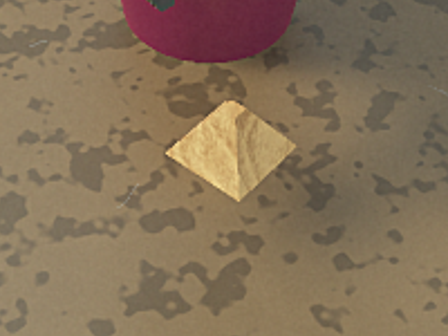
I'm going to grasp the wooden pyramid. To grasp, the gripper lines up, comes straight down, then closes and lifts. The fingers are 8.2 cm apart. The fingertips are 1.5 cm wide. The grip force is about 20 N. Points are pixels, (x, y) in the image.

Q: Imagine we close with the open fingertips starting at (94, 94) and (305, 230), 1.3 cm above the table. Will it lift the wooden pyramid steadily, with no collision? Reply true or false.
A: false
